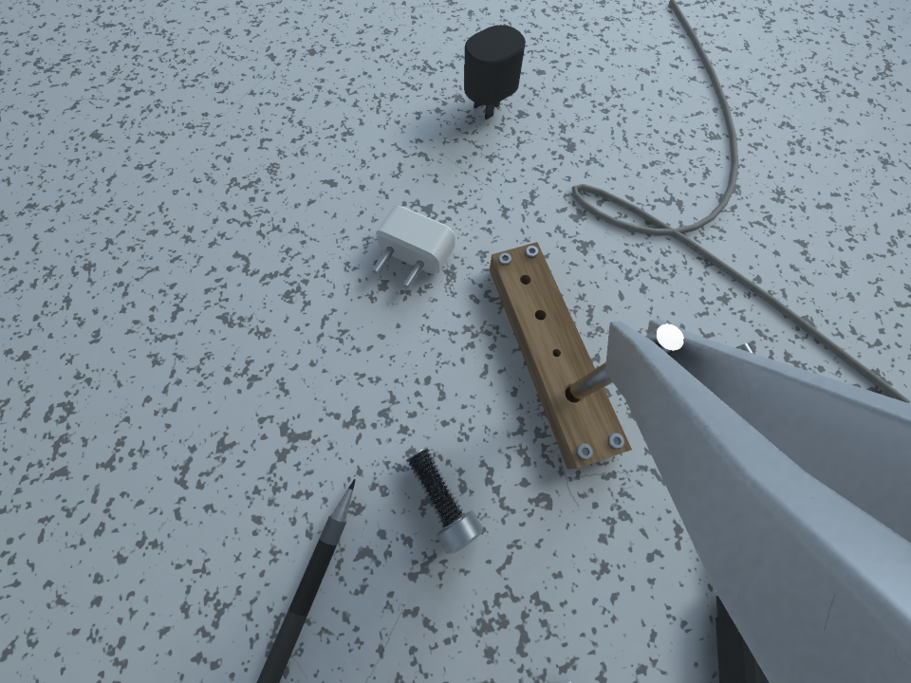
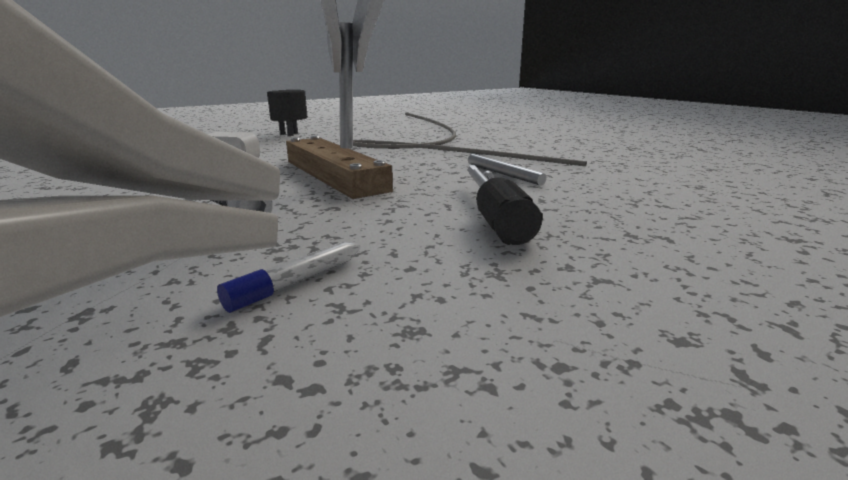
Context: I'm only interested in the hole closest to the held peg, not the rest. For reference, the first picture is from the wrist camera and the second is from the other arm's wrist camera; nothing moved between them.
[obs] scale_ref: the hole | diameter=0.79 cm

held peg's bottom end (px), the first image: (578, 390)
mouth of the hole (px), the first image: (574, 393)
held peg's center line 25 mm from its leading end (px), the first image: (602, 376)
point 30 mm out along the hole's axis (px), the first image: (596, 377)
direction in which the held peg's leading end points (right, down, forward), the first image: [-0.06, 0.34, 0.94]
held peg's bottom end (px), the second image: (346, 147)
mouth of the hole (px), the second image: (347, 158)
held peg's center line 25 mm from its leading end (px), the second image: (346, 104)
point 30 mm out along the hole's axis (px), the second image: (343, 107)
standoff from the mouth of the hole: 7.0 mm
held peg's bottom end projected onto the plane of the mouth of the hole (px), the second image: (347, 158)
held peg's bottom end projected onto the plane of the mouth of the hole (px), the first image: (574, 393)

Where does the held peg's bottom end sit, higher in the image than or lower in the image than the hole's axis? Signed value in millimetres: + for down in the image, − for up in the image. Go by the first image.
-0.1

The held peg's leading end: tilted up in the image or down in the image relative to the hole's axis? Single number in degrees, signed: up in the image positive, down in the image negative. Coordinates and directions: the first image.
0

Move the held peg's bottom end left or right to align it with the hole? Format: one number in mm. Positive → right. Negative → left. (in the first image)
0.0

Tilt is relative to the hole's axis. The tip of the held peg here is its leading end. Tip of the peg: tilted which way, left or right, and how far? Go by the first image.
4° to the left

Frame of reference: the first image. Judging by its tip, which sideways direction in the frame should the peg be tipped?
Right
